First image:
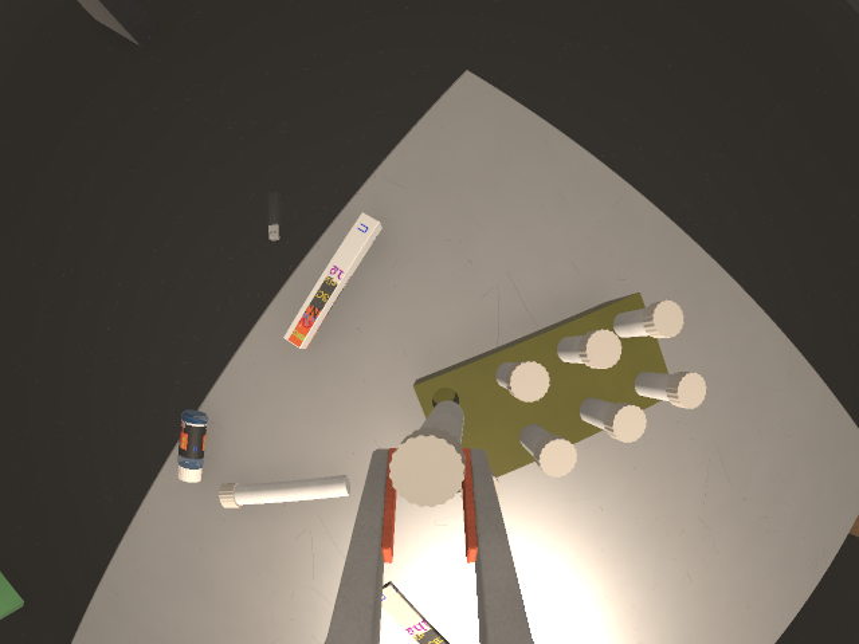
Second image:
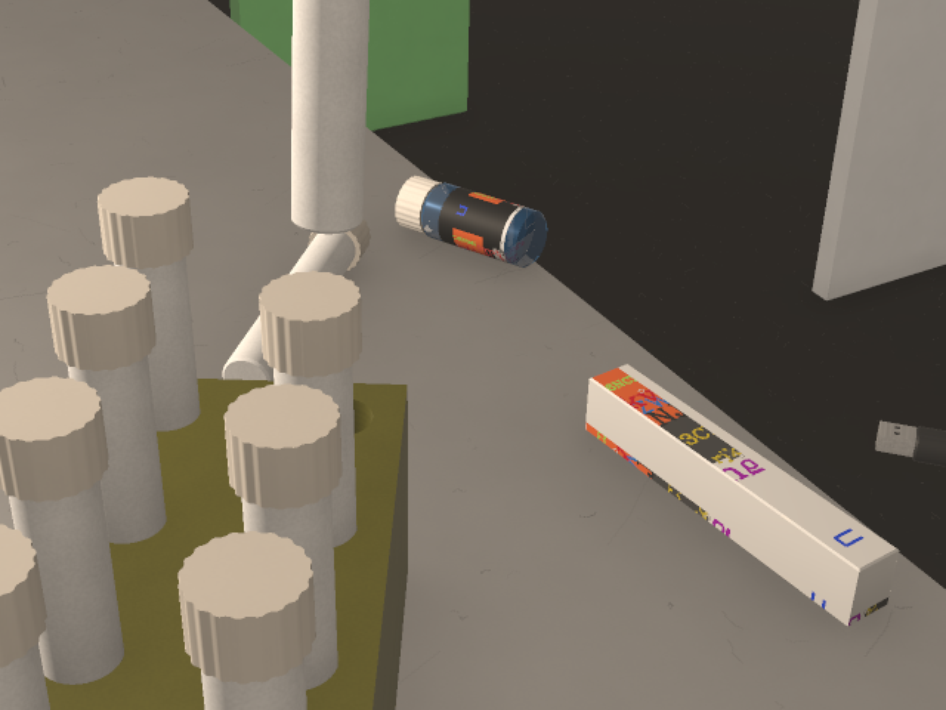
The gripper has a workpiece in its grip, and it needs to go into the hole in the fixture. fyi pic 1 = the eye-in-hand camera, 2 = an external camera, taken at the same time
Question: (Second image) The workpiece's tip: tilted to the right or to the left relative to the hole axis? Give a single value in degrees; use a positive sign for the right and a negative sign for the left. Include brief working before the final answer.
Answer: Tip at [326, 221]
50 mm back along its center line: [330, 13]
If it were straight, that would be at [319, 19]
The difference has a component of 11.3 px to the right
At about 4.52 px/mm, that's 11.3 / 4.52 = 2.5 mm
Its rear end leans asin(2.5 / 50) = 3° that way, so its tip points to the left
So: -3
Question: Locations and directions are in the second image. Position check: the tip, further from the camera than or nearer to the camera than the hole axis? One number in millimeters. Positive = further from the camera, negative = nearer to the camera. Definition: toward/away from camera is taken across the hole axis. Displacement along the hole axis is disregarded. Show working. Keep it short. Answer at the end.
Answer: Tip at [326, 221], hole at [338, 416]
Gap along the axis ≈ 55.4 mm
Pushed straight in, it lands at [333, 413]
Its miss has a component of 3.5 px further from the camera
Scale that way ≈ 2.19 px/mm
Offset = 3.5 / 2.19 = 1.6 mm
So: 1.6
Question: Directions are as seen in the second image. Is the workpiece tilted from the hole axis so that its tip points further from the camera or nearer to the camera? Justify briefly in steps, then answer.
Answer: Tip at [326, 221]
50 mm back along its center line: [330, 13]
If it were straight, that would be at [319, 19]
The difference has a component of 6.1 px further from the camera
At about 1.52 px/mm, that's 6.1 / 1.52 = 4.0 mm
Its rear end leans asin(4.0 / 50) = 5° that way, so its tip points nearer to the camera
So: Nearer
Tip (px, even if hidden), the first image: [447, 416]
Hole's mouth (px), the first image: [445, 401]
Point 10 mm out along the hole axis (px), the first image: [446, 402]
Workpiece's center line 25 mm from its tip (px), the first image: [445, 424]
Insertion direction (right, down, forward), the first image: [0.00, 0.06, 1.00]
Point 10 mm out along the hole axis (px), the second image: [337, 384]
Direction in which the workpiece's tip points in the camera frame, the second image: [-0.06, 0.89, 0.46]
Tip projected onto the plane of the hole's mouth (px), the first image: [444, 404]
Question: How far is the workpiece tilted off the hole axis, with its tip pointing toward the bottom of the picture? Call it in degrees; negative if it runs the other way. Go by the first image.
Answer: 0
